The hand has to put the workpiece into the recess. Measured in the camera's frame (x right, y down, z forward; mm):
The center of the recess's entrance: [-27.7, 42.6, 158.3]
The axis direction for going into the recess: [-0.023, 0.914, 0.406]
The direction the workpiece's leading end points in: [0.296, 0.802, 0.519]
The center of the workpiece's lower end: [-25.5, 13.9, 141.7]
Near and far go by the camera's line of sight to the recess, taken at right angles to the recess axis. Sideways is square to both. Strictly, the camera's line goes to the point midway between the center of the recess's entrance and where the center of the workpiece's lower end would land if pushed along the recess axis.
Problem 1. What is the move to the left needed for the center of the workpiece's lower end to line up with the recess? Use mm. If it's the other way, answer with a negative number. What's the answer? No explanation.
0.7
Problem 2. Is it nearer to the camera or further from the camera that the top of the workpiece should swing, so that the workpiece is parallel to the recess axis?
further
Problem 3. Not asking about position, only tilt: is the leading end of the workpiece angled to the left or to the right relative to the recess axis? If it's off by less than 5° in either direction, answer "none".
right
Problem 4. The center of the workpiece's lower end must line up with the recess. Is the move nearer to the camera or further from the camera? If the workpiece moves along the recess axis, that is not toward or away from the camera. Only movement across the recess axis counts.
further
